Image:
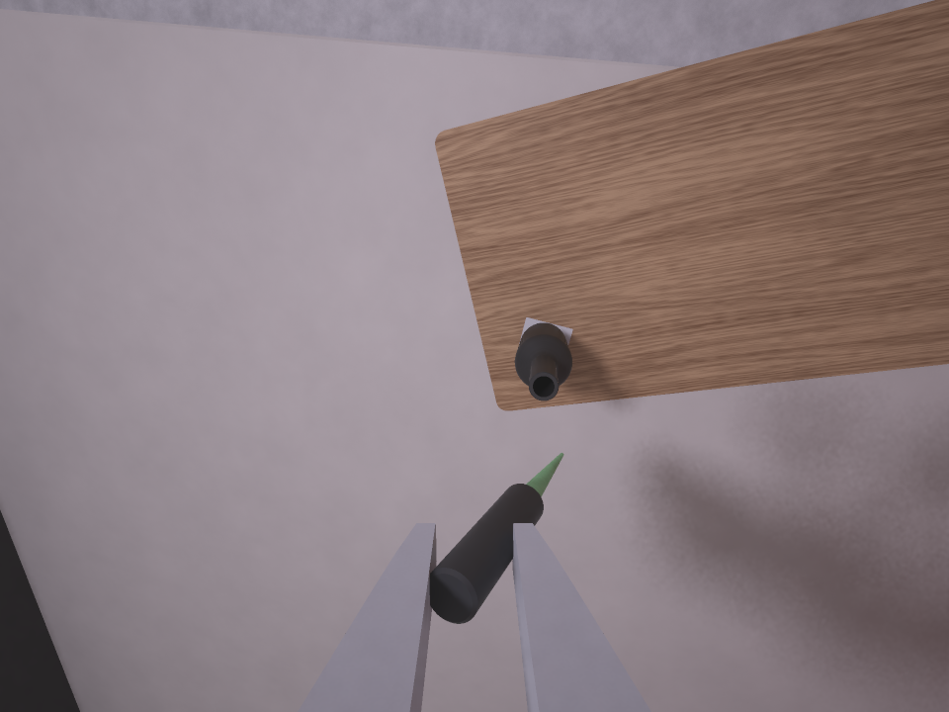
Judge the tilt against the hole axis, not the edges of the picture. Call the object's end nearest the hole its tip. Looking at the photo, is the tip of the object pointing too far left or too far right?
It's pointing too far right.

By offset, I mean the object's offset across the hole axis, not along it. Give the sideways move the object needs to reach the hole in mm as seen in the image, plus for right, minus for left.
-6.5 mm

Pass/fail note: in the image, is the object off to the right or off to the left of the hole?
Off to the right

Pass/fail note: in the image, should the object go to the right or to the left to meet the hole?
To the left

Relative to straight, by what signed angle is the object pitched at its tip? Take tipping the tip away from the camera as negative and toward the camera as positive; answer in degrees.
-2°

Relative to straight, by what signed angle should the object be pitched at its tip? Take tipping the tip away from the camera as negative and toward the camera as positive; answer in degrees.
+2°

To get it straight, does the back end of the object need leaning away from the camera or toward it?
Away from the camera

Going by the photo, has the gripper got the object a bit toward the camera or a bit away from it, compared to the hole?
A bit away from the camera, 23.0 mm.

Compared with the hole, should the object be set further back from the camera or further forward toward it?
Further forward

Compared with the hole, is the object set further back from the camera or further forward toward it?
Further back
